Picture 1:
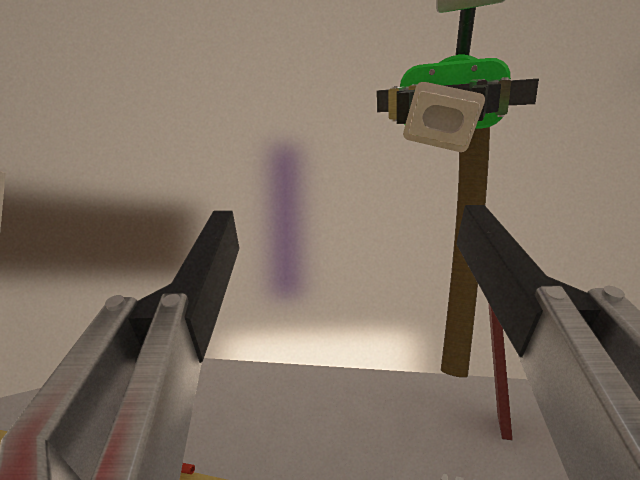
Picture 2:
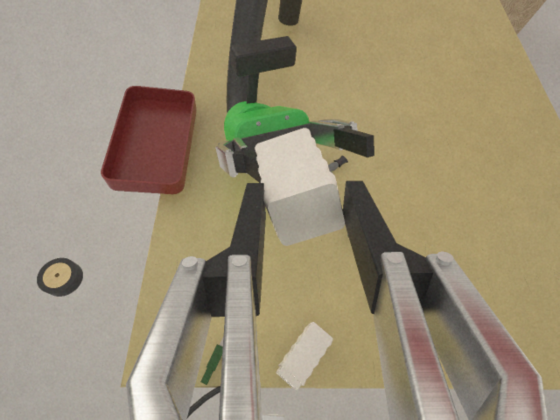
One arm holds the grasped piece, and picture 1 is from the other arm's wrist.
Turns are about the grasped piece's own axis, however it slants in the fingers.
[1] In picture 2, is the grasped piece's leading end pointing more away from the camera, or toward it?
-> away

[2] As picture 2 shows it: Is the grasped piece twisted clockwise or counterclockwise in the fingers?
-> counterclockwise

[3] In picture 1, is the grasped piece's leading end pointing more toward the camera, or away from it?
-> toward
